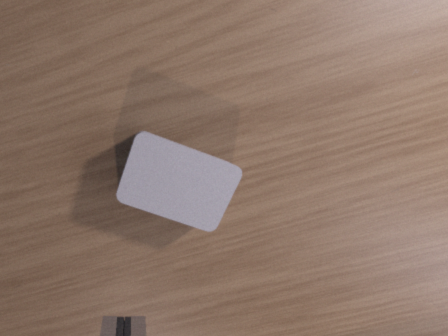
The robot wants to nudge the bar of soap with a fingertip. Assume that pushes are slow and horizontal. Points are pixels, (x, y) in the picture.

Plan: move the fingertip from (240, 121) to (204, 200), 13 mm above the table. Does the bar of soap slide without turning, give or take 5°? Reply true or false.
false

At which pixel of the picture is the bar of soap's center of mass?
(176, 181)
